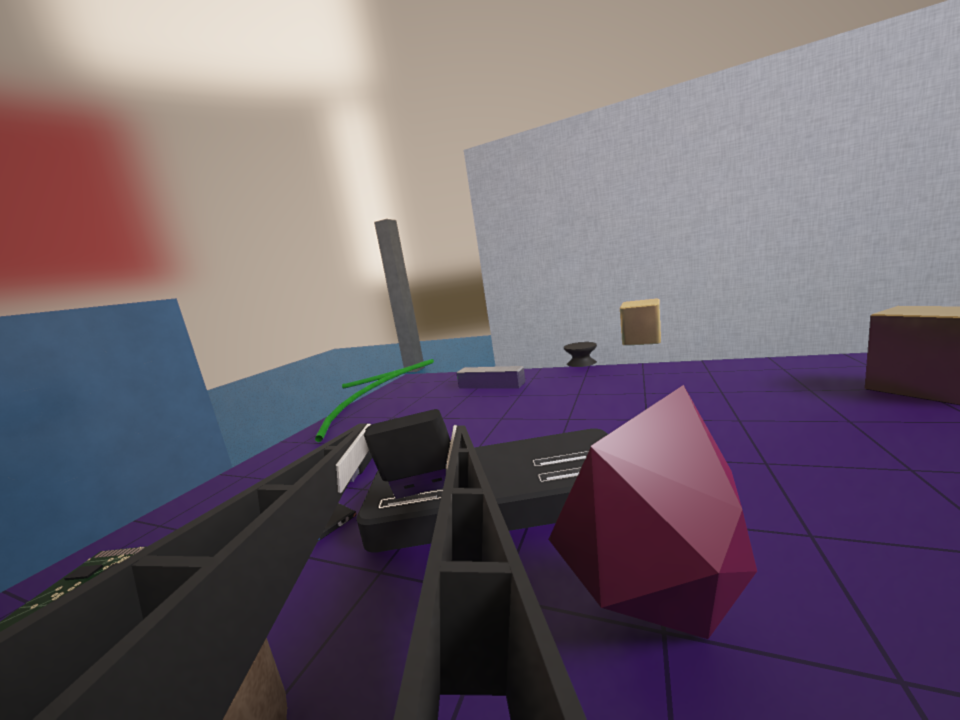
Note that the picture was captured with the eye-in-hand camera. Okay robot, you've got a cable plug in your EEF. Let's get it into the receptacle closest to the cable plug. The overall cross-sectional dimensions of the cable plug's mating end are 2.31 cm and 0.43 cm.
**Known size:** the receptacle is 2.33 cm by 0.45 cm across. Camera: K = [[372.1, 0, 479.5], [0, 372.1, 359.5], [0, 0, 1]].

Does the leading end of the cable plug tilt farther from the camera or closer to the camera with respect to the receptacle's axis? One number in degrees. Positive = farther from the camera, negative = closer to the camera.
7

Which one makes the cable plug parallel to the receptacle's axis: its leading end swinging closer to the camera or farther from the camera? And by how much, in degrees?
7 deg closer

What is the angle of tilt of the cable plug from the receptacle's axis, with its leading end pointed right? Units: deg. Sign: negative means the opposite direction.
8

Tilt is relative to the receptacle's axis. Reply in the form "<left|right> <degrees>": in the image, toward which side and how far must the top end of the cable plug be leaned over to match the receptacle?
right 8

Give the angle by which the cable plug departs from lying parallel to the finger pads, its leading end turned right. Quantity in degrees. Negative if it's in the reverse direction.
15

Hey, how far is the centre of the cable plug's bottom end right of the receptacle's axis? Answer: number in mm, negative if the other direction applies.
6.2

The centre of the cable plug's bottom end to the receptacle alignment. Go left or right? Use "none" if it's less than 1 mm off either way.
Left

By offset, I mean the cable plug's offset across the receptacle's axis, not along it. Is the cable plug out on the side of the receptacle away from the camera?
No

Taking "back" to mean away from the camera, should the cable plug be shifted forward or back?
back

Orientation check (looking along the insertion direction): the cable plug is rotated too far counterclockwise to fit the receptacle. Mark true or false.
False

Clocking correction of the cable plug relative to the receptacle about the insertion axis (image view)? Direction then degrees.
CCW 3 deg
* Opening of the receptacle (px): (411, 498)
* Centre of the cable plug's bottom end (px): (427, 488)
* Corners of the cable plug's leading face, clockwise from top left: (397, 491), (458, 477), (458, 485), (395, 499)
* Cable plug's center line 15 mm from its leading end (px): (414, 455)
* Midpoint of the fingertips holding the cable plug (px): (412, 435)
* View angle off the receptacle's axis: 59 deg
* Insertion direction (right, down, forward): [0.15, 0.96, 0.22]
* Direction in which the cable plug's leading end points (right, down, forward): [0.25, 0.90, 0.37]
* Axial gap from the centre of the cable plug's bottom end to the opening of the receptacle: 5.5 mm
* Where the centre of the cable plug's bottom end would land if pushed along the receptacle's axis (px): (430, 501)
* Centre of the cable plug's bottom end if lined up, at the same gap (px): (409, 485)
